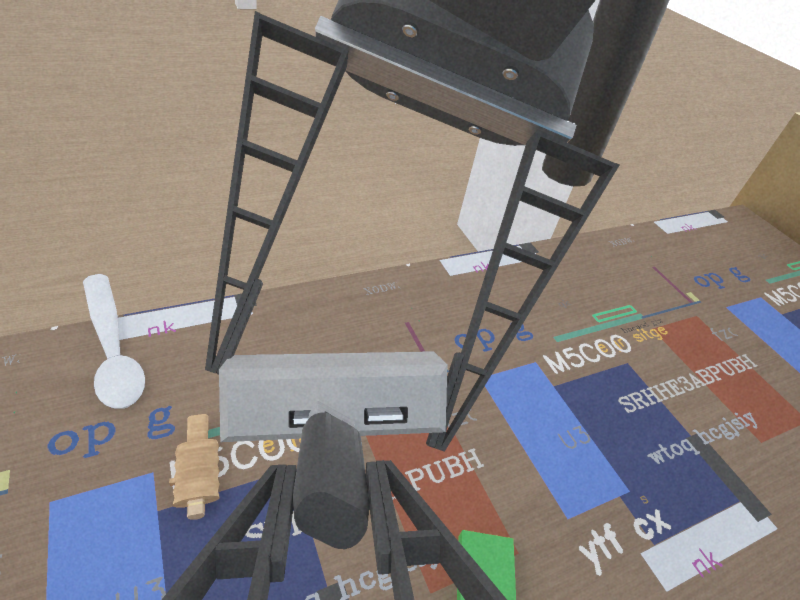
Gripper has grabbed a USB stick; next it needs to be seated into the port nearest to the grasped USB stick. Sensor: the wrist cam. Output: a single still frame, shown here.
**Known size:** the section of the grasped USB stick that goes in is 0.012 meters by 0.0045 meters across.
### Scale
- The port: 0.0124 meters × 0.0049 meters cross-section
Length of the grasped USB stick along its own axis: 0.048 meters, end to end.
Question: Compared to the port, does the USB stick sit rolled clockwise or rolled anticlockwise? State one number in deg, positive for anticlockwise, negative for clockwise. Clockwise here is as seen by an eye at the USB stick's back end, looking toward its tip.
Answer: -32
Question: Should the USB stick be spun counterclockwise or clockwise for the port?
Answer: Counterclockwise
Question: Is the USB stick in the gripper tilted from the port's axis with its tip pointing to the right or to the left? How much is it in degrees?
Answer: 2° right
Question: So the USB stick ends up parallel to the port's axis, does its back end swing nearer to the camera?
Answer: yes
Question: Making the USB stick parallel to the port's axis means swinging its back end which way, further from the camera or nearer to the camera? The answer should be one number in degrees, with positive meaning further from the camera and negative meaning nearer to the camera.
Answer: -3
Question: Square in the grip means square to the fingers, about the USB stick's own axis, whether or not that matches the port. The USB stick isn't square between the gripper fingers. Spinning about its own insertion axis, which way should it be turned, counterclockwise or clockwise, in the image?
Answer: counterclockwise
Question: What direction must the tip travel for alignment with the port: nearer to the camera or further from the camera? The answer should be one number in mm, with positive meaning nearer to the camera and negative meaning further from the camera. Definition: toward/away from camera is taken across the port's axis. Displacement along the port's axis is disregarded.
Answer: -0.2
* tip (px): (331, 417)
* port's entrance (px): (311, 418)
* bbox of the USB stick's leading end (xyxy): [308, 400, 354, 434]
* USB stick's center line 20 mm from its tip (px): (331, 450)
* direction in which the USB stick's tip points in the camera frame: [-0.14, -0.16, 0.98]
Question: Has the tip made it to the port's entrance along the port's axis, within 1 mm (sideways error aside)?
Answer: yes
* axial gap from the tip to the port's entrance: 0.3 mm
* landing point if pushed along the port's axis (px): (331, 416)
